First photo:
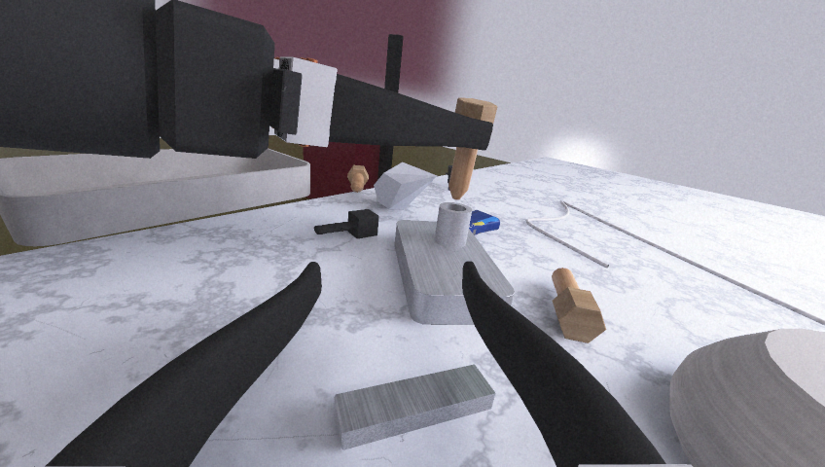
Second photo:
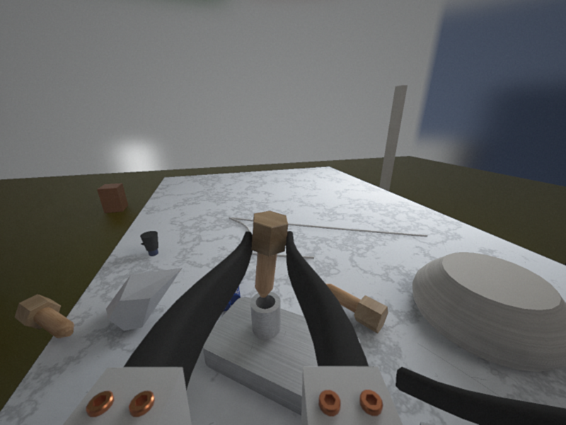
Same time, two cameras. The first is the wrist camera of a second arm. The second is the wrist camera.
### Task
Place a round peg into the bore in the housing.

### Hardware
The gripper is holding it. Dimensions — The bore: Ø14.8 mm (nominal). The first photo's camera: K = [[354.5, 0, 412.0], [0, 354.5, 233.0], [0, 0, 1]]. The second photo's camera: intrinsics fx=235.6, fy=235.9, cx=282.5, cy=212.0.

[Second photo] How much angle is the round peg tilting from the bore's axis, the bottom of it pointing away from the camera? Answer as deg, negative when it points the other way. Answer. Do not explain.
2

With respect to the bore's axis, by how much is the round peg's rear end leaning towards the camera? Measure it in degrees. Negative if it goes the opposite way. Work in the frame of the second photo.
2
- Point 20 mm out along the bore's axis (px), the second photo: [264, 279]
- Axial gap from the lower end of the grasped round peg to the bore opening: 6 mm

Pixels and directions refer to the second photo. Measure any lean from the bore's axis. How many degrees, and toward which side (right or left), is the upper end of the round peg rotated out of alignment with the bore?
6° to the right
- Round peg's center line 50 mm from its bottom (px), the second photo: [268, 236]
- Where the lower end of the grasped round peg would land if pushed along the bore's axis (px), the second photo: [263, 301]
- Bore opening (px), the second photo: [265, 301]
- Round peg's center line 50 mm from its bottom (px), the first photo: [472, 124]
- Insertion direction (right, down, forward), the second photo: [0.00, 0.93, 0.38]
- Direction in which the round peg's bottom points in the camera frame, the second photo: [-0.11, 0.91, 0.41]
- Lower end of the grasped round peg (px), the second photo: [263, 294]
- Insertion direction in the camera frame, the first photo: [-0.11, 0.92, 0.38]
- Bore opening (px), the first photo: [455, 207]
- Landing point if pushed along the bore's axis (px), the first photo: [454, 206]
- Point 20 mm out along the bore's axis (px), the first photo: [460, 179]
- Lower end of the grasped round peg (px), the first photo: [455, 198]

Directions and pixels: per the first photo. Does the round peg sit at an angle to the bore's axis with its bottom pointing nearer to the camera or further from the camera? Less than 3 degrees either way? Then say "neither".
Further

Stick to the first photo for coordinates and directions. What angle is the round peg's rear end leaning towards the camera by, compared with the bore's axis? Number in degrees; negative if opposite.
6
